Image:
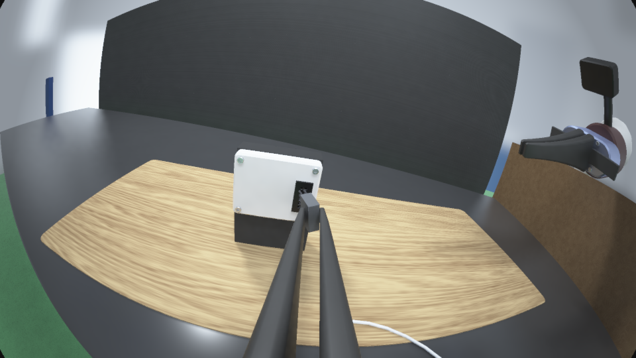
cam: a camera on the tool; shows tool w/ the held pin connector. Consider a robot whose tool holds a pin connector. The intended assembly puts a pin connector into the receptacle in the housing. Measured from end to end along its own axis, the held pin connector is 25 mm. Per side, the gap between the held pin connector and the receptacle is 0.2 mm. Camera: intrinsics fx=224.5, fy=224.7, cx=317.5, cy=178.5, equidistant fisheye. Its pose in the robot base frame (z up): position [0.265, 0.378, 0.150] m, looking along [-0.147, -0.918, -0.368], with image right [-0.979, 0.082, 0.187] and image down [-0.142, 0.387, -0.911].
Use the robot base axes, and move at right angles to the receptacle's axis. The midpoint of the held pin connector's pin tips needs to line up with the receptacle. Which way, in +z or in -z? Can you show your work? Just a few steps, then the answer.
Move right ≈ 0.1 mm, along [-0.98, 0.00, 0.19]
Move away from the camera ≈ 3.8 mm, along [-0.19, 0.00, -0.98]
z: 0.1 × 0.19 + 3.8 × -0.98 = -3.7 mm
=> -z

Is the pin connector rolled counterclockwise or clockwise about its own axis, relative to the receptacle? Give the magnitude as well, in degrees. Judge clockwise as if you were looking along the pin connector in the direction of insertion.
Counterclockwise, 12°

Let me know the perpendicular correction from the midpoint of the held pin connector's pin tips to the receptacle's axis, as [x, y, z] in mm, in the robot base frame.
[-0.8, 0.0, -3.7]

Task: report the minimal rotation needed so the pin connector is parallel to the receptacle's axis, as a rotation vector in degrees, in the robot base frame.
[0, 0, -18]

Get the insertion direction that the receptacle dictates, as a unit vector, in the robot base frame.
[0.00, -1.00, 0.00]

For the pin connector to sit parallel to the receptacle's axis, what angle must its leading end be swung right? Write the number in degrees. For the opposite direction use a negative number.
+17

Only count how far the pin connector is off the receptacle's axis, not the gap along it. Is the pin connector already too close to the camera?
Yes

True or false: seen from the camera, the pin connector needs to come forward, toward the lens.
False
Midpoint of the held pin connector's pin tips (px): x=302, y=200
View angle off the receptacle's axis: 28°
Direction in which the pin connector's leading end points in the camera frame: [-0.38, -0.42, 0.83]
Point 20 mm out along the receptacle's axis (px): x=302, y=210
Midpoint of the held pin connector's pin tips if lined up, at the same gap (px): x=302, y=204
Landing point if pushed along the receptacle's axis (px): x=301, y=194
